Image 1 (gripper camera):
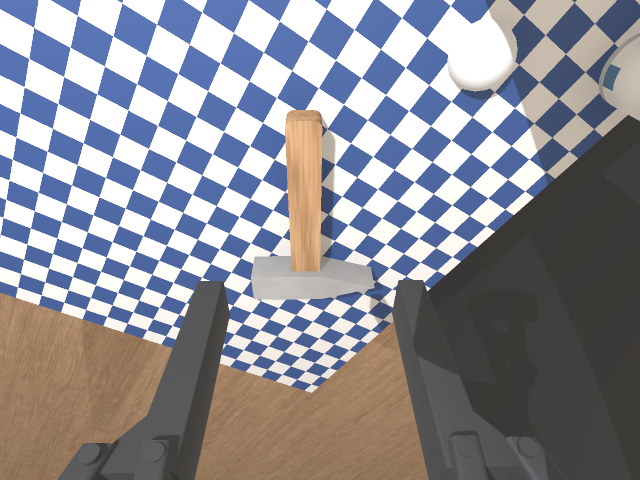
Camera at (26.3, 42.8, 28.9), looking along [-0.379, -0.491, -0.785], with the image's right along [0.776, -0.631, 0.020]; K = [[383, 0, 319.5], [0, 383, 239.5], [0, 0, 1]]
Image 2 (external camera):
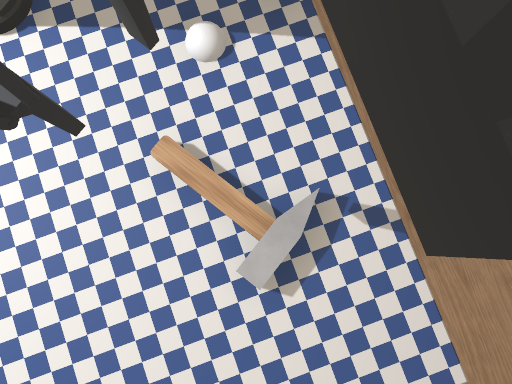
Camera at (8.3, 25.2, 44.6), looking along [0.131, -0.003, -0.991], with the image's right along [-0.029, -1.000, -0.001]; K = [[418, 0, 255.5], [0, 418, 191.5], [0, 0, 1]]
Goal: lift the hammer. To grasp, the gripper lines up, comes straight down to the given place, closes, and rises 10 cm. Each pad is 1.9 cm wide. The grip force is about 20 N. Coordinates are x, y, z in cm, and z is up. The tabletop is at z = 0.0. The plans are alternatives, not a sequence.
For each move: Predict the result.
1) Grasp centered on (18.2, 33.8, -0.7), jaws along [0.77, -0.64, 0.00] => A finger hits the table on the way in.
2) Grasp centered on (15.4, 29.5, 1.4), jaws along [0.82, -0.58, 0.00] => It swings in the fingers, since they grip too far from its center of mass.
